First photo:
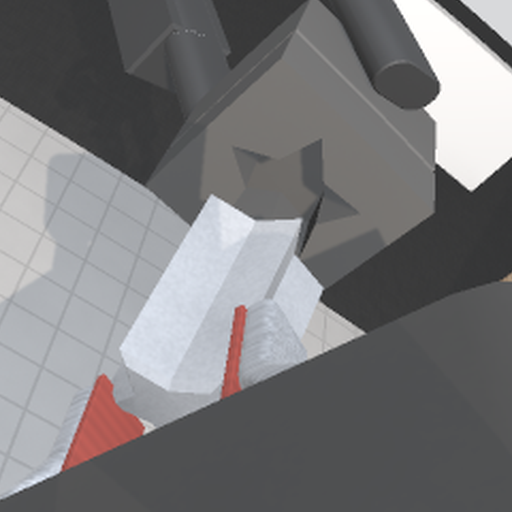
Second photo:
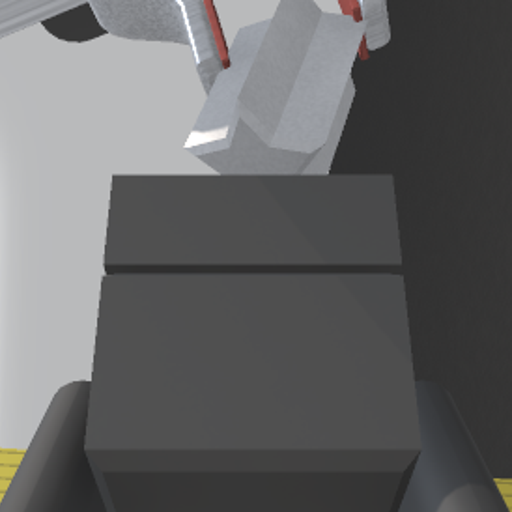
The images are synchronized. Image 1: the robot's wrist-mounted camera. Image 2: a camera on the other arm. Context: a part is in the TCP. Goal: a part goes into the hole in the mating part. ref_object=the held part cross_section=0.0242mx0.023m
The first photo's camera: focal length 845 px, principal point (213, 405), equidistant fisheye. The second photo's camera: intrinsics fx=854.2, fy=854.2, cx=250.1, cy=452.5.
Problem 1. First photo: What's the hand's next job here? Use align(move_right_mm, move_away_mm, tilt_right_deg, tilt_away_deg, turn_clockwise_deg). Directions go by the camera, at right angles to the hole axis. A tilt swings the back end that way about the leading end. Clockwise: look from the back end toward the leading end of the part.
align(1.9, 0.3, 6, -15, -15)
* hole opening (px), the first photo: (286, 197)
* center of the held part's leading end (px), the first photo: (257, 246)
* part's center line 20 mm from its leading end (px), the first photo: (210, 336)
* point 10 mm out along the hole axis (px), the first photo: (277, 224)
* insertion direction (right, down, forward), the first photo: [0.23, -0.67, 0.71]
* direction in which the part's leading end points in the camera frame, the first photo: [0.38, -0.78, 0.50]
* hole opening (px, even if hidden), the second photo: (252, 270)
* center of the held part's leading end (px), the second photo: (256, 170)
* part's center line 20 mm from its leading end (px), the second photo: (287, 92)
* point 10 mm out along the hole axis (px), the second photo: (252, 221)
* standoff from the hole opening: 19 mm
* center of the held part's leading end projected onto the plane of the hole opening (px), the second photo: (256, 262)
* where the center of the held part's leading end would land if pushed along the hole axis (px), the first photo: (276, 192)
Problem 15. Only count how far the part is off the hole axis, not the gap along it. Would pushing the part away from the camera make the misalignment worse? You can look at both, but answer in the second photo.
No
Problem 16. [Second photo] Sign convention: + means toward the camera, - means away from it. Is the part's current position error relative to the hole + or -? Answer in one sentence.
The error is +.
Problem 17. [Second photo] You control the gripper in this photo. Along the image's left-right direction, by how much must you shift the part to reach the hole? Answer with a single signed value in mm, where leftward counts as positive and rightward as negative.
+1 mm
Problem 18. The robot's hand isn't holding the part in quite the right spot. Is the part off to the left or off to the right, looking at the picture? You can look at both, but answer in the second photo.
It's off to the right.
